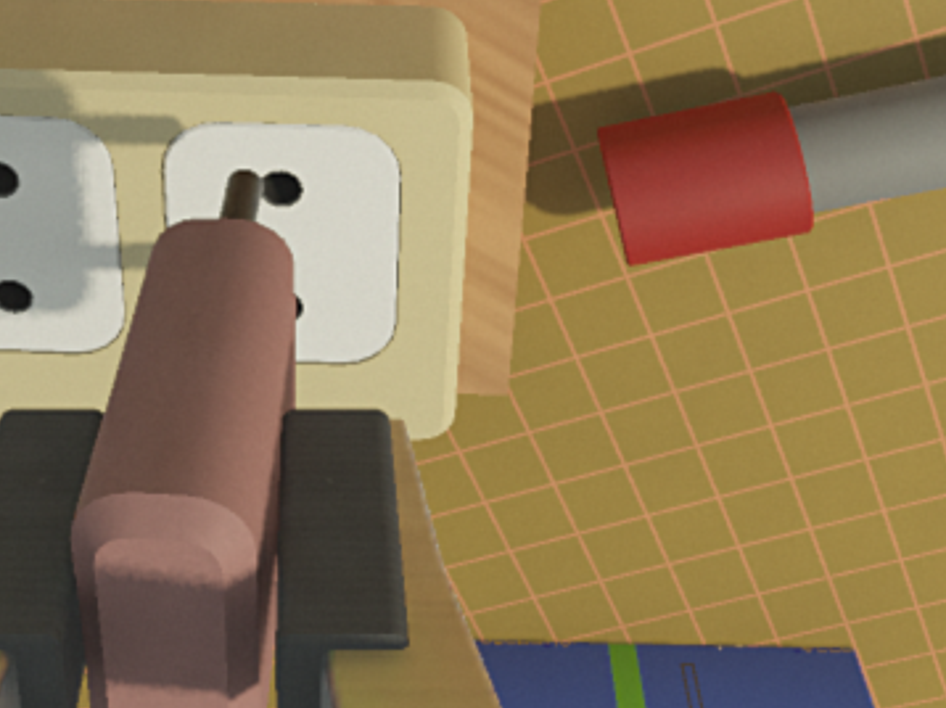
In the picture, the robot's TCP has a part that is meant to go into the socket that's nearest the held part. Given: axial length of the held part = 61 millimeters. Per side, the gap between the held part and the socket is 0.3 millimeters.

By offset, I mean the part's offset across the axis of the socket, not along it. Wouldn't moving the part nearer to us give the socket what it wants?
No

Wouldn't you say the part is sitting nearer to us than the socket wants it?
Yes

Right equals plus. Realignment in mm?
4.3 mm
